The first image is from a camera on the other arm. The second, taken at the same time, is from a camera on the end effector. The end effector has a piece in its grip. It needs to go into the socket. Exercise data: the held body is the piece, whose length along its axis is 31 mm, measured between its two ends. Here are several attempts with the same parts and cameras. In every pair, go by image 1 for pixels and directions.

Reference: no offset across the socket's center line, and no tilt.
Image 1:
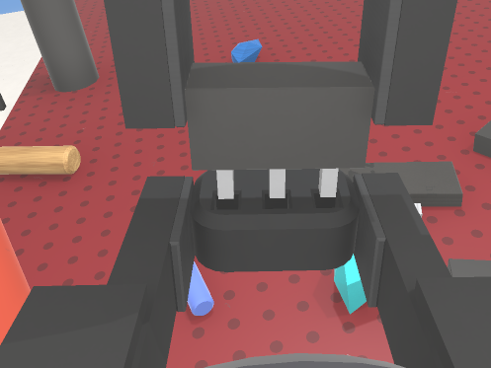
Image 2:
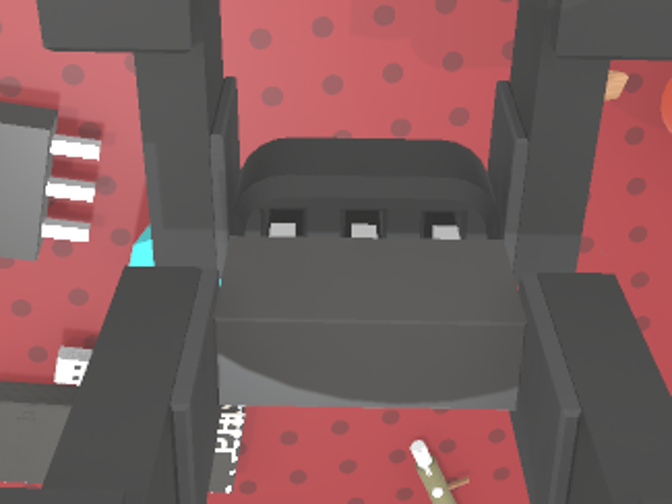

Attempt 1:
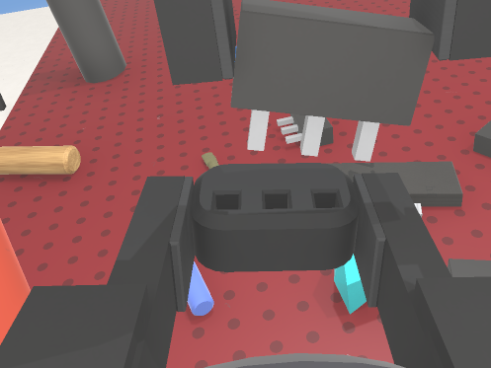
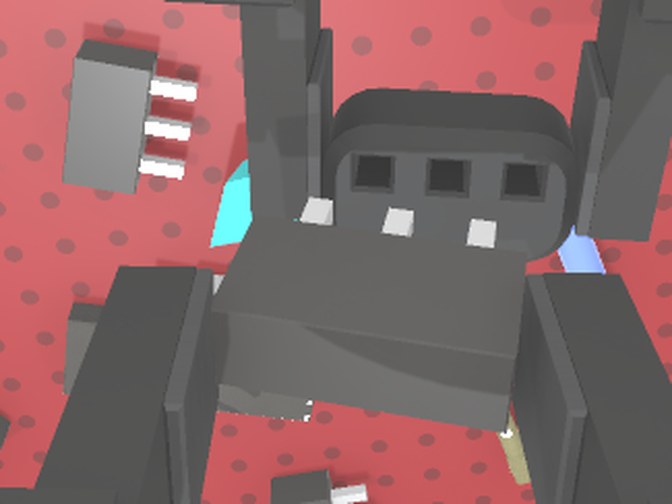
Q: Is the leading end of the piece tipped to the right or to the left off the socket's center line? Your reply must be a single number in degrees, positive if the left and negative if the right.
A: 7

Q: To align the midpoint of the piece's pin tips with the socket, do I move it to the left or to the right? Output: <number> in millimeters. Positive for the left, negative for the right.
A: 7.0

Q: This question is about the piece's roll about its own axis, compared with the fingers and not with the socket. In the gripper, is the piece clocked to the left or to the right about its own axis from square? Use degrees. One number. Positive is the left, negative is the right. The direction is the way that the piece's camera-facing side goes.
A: -1

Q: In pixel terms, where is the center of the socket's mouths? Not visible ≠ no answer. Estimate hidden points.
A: (276, 198)

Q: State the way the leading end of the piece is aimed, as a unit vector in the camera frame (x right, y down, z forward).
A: [-0.13, 0.90, 0.41]

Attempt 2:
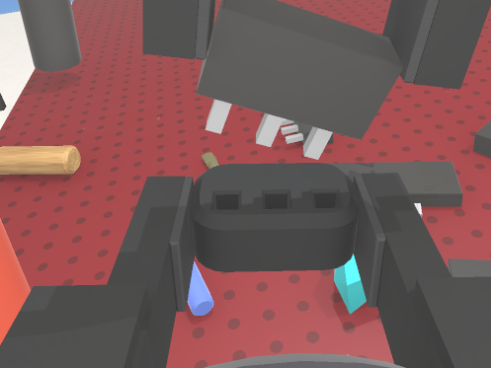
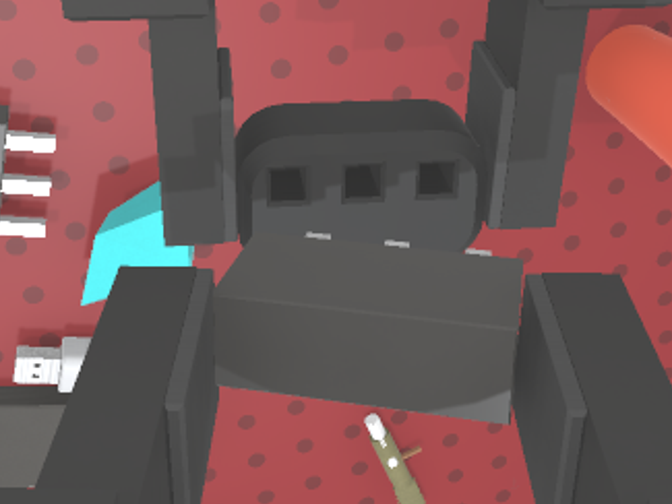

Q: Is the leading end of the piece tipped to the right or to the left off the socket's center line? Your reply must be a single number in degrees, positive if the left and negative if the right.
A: 19

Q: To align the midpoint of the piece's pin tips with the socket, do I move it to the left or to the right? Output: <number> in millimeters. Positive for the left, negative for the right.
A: -3.3

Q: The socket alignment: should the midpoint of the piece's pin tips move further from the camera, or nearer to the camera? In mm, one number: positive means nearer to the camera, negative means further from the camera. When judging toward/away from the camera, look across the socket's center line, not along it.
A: 4.9

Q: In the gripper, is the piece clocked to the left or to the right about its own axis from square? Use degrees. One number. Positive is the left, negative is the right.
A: 0

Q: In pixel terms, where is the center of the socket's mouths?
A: (276, 198)

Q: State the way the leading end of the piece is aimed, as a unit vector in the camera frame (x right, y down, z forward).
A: [-0.33, 0.77, 0.54]
